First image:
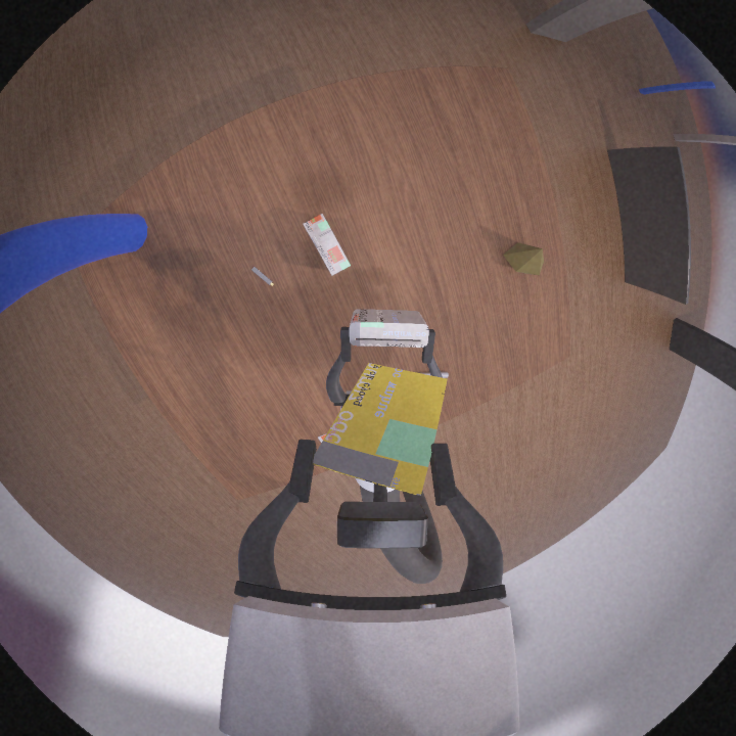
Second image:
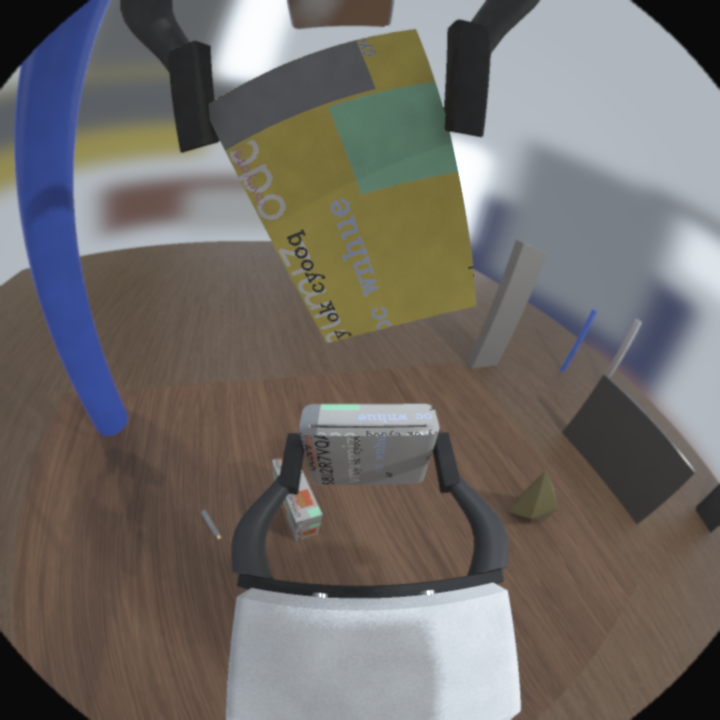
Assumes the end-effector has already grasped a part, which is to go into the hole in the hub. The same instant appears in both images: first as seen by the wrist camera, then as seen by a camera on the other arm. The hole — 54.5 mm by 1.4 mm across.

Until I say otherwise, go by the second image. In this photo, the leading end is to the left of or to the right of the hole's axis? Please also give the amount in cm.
Right, 1.0 cm
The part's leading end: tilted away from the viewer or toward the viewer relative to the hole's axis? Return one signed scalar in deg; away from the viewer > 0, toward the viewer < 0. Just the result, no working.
13
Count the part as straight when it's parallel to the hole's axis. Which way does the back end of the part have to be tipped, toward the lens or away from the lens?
Away from the lens
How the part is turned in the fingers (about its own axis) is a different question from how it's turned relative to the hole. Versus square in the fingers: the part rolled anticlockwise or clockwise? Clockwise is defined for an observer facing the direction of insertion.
Anticlockwise
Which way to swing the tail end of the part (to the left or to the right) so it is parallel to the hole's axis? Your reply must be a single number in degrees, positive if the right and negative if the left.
17
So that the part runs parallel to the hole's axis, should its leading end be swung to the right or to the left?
Left
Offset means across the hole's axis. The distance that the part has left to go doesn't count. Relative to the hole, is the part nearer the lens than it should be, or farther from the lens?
Nearer
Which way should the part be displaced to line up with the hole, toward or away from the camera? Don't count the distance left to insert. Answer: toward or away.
away
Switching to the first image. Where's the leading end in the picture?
(407, 371)
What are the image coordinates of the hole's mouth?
(388, 339)
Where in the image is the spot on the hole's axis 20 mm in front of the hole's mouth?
(389, 348)
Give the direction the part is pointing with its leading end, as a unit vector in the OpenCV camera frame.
[0.33, -0.57, 0.76]
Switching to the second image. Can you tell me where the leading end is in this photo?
(400, 323)
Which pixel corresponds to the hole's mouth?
(368, 426)
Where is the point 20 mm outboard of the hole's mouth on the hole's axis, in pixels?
(369, 394)
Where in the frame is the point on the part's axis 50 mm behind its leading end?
(352, 179)
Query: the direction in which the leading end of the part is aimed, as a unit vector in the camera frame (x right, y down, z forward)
[0.31, 0.66, 0.69]
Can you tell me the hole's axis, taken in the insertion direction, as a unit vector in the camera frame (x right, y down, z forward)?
[0.00, 0.82, 0.57]
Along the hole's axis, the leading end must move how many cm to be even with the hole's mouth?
5.4 cm
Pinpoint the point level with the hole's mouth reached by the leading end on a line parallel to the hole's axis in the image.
(390, 429)
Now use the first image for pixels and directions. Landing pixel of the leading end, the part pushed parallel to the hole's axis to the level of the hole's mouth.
(400, 342)
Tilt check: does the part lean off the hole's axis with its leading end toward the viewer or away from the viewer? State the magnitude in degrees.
Toward, 7°
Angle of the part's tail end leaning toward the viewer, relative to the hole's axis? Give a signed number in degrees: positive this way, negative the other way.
-7
